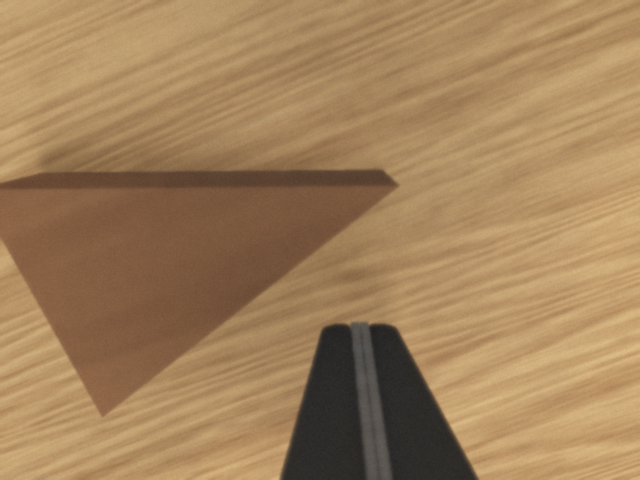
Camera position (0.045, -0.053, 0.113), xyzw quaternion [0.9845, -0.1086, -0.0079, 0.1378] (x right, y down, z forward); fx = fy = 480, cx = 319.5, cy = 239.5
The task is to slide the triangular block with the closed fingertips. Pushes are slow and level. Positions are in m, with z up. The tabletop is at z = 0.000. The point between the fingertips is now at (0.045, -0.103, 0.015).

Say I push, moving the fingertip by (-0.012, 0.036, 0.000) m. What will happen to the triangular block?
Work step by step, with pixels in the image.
The push goes from (358, 333) to (265, 189).
In the image, it goes mostly up.
The center of mass is at (173, 253). Projected to the push's height, it's at (168, 258).
The push's line passes right of the center of mass.
Pushing up, right of the center of mass, turns it counterclockwise.
Answer: It slides, and turns counterclockwise by about 30° (seen from above).
